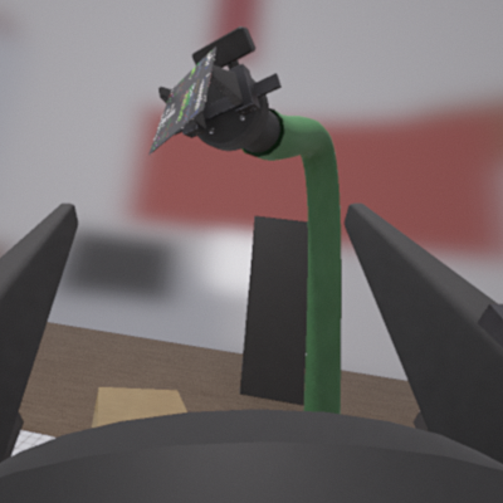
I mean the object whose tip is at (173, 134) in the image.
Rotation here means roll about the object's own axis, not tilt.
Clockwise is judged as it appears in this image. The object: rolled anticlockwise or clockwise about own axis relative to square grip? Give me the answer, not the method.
Anticlockwise
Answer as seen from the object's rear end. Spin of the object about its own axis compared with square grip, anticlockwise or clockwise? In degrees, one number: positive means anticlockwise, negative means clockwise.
-14.4
